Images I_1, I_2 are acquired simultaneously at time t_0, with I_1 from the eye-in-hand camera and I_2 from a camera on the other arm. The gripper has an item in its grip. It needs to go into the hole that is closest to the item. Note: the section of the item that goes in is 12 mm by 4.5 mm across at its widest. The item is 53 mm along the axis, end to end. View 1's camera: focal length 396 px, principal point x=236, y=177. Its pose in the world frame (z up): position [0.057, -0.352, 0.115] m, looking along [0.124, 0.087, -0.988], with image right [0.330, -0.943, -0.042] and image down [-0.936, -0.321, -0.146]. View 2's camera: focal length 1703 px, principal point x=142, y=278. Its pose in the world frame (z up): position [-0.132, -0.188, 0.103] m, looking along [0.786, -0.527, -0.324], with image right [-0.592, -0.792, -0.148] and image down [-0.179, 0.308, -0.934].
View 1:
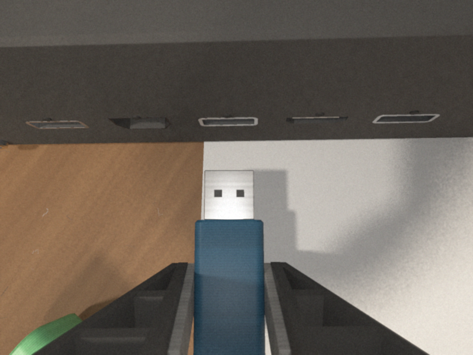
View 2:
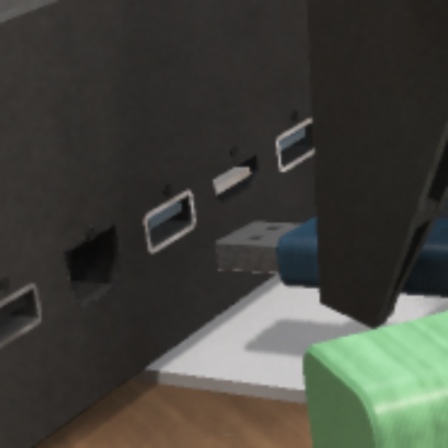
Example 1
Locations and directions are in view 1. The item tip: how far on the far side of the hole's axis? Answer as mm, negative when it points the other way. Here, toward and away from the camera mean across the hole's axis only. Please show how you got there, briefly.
View 1: tip at x=229, y=171, hole at x=228, y=121
View 2: tip at x=235, y=245, hole at x=170, y=221
Let g be the gap along the axis, d the offset away from view 1's camera, and s the offset to the right in view 1
s ≈ 0.1 mm
In view 1 it looks 12.1 mm out along the axis: 0.96 g + 0.28 d = 12.1
In view 2 it looks 3.1 mm across the axis (down is positive): 0.95 d - 0.3 s = 3.1
Solving: g = 11.6 mm, d = 3.3 mm
Answer: +3.3
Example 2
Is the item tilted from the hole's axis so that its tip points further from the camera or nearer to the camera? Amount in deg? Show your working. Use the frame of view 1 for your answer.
If it were straight, the item would be seen about 81° from end-on
It's seen about 80° from end-on
Its back end leans 81 - 80 = 1° nearer to the camera, so its tip points further from the camera
Answer: 1° further
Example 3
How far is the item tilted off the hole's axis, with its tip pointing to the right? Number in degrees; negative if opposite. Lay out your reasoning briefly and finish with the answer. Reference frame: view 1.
Tip at x=229, y=171
30 mm back along its center line: x=229, y=297
If it were straight, that would be at x=229, y=297
The difference has a component of 0.3 px to the left
At about 4.25 px/mm, that's 0.3 / 4.25 = 0.1 mm
Its back end leans asin(0.1 / 30) = 0° that way
Answer: 0
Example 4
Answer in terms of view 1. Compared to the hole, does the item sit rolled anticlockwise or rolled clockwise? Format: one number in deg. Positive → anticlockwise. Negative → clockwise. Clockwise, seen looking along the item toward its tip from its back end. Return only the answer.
-3
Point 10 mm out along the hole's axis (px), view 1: x=228, y=162
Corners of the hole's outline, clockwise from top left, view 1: x=201, y=119, x=254, y=118, x=254, y=124, x=204, y=125
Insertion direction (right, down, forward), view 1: [-0.01, -0.99, 0.15]
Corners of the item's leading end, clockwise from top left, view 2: x=213, y=242, x=253, y=221, x=256, y=248, x=216, y=270
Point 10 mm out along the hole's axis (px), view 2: x=223, y=224
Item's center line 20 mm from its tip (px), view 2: x=349, y=251
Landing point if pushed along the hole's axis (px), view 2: x=173, y=241
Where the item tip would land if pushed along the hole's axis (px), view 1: x=229, y=125
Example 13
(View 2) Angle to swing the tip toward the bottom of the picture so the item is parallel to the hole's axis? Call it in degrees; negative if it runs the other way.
0
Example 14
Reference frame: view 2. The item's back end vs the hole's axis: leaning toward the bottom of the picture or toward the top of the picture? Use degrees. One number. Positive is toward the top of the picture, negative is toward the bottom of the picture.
0
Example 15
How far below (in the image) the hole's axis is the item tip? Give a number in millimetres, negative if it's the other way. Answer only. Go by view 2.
+3.1
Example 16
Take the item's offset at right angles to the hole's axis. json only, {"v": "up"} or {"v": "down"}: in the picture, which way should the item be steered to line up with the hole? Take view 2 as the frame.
{"v": "up"}
